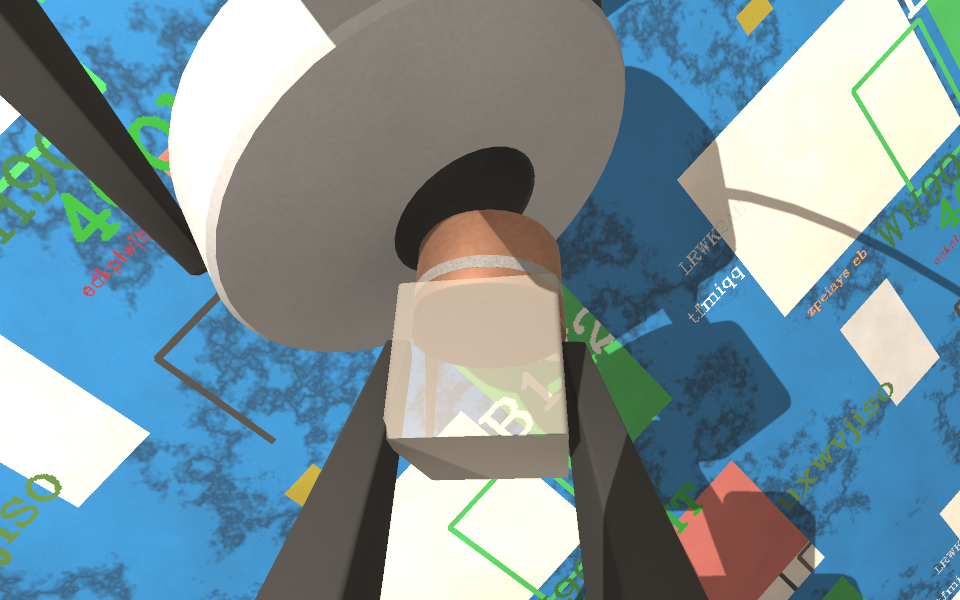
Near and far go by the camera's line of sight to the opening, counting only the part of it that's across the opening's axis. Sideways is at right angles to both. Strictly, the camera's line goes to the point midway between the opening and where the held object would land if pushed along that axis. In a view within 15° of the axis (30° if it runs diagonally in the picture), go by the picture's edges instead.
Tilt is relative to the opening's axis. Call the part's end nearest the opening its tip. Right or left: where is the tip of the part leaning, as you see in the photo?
right
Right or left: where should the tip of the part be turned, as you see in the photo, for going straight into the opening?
left
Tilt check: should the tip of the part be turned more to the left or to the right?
left
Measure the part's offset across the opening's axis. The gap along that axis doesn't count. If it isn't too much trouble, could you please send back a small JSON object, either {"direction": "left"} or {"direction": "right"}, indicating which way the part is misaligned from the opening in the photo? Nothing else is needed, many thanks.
{"direction": "left"}
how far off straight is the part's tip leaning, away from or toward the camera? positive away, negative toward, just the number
+13.3°
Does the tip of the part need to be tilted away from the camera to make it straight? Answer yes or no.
no
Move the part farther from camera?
No
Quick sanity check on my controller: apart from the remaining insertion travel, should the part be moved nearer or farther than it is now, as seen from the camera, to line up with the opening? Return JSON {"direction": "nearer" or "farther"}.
{"direction": "nearer"}
